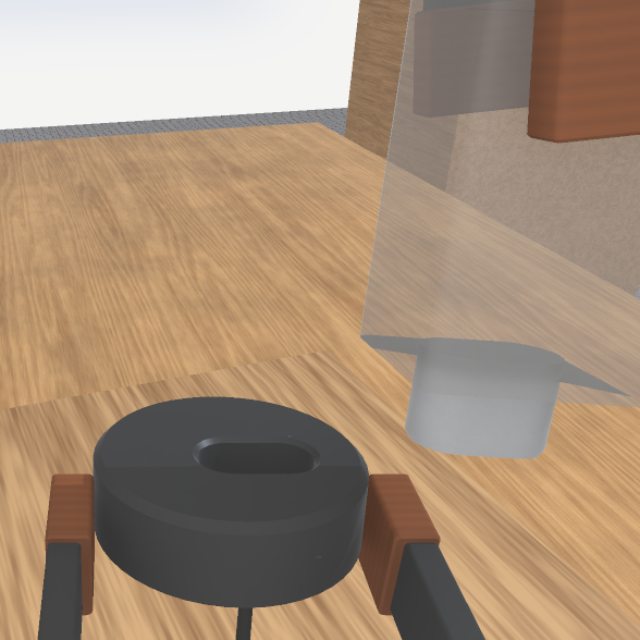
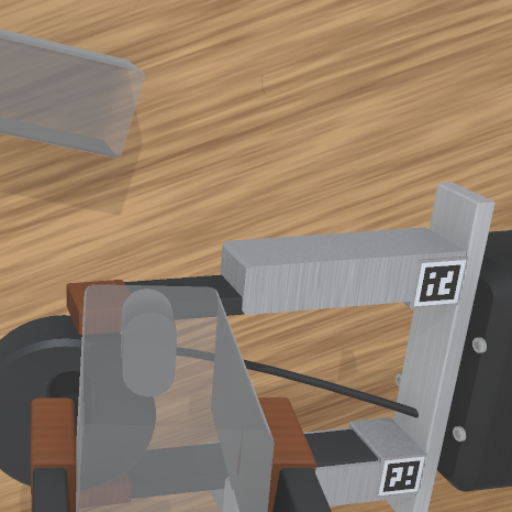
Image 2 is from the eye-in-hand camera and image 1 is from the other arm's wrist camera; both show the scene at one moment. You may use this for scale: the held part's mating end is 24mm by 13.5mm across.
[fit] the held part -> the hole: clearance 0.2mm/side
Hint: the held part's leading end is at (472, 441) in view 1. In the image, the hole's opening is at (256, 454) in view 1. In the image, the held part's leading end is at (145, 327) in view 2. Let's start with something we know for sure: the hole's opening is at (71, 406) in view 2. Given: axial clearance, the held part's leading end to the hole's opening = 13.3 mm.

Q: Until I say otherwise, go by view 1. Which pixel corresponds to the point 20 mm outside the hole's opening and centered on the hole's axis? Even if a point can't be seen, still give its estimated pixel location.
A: (262, 365)
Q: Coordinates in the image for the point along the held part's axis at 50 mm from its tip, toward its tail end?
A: (528, 158)
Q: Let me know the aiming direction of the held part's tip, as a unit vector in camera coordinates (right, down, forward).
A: [-0.07, 0.97, 0.25]
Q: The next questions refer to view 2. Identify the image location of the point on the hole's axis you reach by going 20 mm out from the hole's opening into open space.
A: (74, 446)
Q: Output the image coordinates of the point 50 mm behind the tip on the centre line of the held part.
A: (158, 421)
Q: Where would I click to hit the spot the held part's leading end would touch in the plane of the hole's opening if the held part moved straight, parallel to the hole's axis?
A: (140, 306)
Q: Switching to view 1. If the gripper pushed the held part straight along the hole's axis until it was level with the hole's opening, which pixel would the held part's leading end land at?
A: (462, 506)
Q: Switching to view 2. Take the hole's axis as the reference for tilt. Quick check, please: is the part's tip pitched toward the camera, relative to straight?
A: No
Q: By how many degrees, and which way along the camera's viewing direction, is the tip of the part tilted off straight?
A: 5° away from the camera
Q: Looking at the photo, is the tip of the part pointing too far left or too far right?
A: It's pointing too far right.
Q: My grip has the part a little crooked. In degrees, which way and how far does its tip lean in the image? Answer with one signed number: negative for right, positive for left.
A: -4°
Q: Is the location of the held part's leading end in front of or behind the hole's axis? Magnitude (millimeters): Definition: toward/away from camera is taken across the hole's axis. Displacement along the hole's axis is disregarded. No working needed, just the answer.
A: in front, 31.2 mm
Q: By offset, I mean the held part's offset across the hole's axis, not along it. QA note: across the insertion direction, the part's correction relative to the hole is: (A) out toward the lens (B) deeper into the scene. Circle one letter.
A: B
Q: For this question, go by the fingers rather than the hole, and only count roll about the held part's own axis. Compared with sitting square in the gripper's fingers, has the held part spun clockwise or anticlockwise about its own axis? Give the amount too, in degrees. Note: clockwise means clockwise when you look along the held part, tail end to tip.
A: 0 degrees
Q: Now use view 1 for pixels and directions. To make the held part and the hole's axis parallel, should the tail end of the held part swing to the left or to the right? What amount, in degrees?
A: left, 2 degrees
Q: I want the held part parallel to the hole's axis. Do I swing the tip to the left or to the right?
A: right
